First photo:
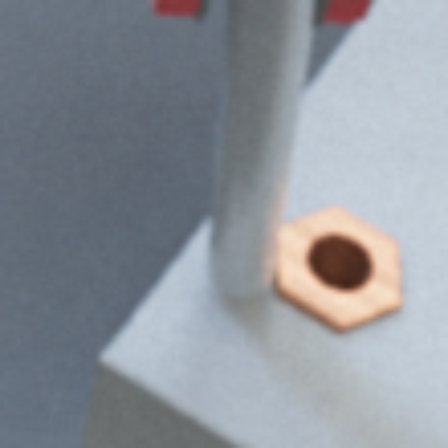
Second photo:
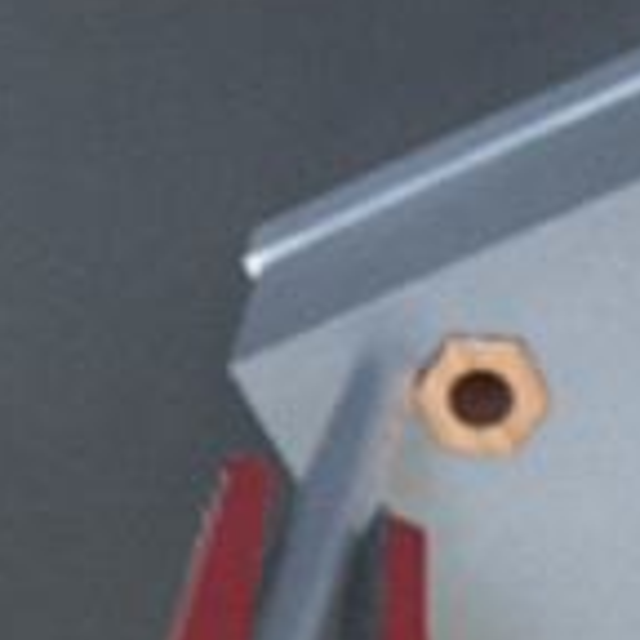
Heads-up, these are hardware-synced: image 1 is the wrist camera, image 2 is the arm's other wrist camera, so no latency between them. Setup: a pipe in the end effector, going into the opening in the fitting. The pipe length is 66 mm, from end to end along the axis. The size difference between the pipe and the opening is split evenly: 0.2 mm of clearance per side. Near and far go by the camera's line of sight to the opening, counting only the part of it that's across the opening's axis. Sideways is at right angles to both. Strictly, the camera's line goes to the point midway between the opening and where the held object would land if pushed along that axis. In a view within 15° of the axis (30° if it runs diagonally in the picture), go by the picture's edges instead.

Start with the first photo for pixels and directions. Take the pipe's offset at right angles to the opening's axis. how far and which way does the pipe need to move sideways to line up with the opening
9 mm right

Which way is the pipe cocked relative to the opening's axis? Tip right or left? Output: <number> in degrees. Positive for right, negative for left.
5

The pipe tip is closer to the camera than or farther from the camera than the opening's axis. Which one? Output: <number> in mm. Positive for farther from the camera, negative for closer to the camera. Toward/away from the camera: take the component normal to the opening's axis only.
-5

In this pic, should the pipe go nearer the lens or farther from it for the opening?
Farther

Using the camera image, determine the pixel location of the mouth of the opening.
[340, 262]

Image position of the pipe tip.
[240, 267]

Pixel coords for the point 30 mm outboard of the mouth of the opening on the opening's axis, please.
[417, 64]

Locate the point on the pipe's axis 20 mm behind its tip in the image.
[256, 139]

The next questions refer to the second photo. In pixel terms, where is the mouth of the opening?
[480, 399]

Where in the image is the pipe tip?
[385, 367]

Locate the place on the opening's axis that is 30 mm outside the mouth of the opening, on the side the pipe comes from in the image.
[478, 550]

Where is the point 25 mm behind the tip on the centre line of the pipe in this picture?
[344, 474]

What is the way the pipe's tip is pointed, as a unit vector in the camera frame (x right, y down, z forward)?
[0.14, -0.48, 0.87]

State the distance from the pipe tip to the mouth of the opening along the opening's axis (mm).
0

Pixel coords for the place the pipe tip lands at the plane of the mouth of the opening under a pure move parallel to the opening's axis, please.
[385, 365]

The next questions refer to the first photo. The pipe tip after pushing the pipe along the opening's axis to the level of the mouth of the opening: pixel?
[239, 270]

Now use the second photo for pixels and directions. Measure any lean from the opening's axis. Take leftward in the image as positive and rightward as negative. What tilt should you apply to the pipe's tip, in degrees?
5°
